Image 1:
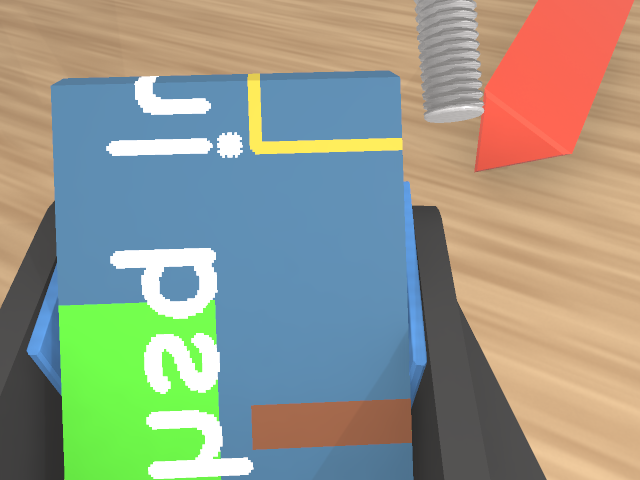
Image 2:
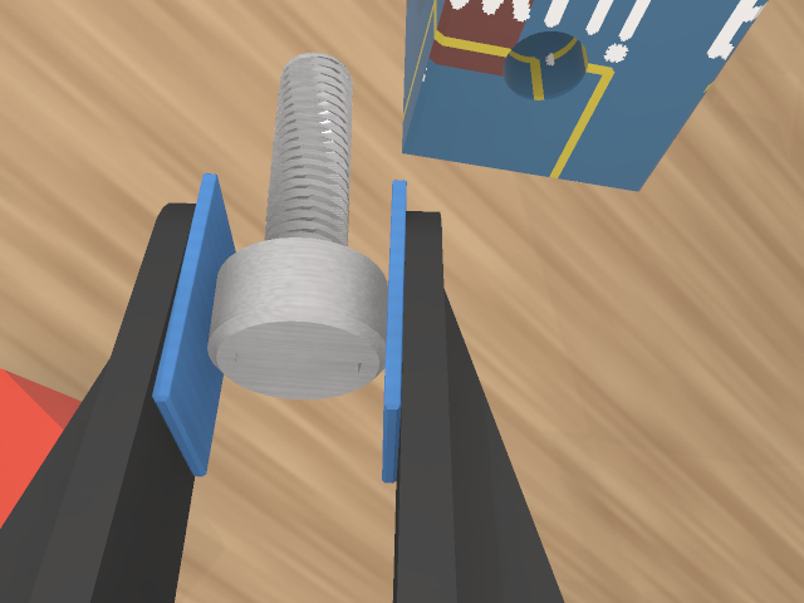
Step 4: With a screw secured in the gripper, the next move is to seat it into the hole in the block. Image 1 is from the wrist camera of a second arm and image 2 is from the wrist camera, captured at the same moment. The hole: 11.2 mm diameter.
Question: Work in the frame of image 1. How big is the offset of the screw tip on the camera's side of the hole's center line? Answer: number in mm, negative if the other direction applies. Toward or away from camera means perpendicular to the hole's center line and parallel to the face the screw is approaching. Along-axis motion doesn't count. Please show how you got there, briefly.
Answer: Image 1: leading end at [454, 116], hole at [270, 112]
Image 2: leading end at [316, 80], hole at [545, 67]
Let g be the gap along the axis, d the offset away from image 1's camera, and s the offset to the right in image 1
s ≈ 28.4 mm
In image 1 it looks -1.2 mm out along the axis: 0.98 g - 0.21 d + 0.03 s = -1.2
In image 2 it looks -4.1 mm out along the axis: 0.63 g + 0.65 d - 0.43 s = -4.1
Solving: g = 0.5 mm, d = 12.0 mm
Answer: -12.0

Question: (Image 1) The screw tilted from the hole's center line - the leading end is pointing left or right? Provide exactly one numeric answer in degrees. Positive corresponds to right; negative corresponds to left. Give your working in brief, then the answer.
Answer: Leading end at [454, 116]
10 mm back along its center line: [449, 56]
If it were straight, that would be at [452, 55]
The difference has a component of 2.8 px left
At about 6.22 px/mm, that's 2.8 / 6.22 = 0.5 mm
Its tail end leans asin(0.5 / 10) = 3° that way, so its leading end points right
Answer: +3
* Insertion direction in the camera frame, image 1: [0.03, 1.00, 0.01]
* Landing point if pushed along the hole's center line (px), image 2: [316, 78]
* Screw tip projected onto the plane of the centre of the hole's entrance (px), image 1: [454, 118]
